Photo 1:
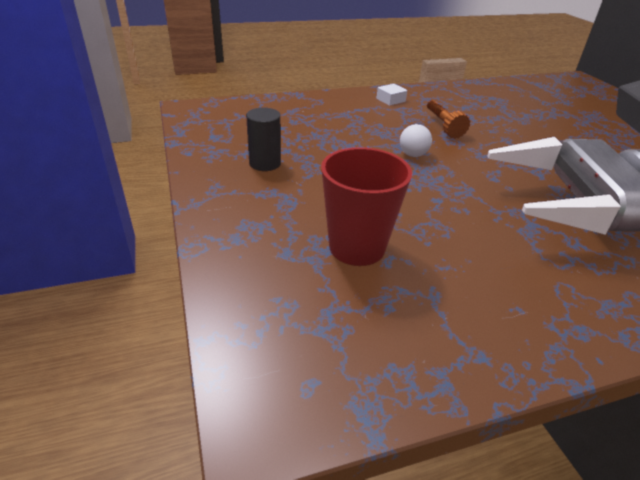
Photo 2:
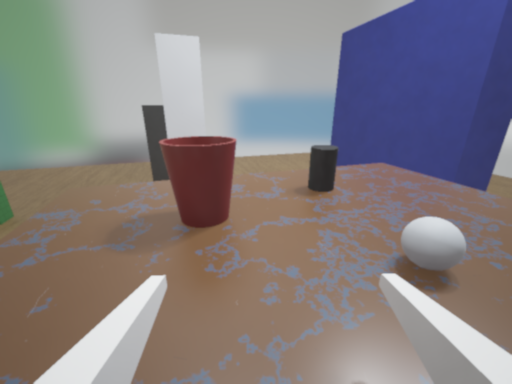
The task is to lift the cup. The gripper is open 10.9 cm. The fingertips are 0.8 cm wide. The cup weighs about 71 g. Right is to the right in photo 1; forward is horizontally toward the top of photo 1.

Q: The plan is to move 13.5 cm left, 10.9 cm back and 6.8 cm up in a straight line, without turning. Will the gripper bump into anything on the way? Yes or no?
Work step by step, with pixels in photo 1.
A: Path of the gripper's tip: (504, 179) to (407, 170)
Height above the table: 4.5 cm to 11.3 cm
Nothing is in the way.
Answer: No
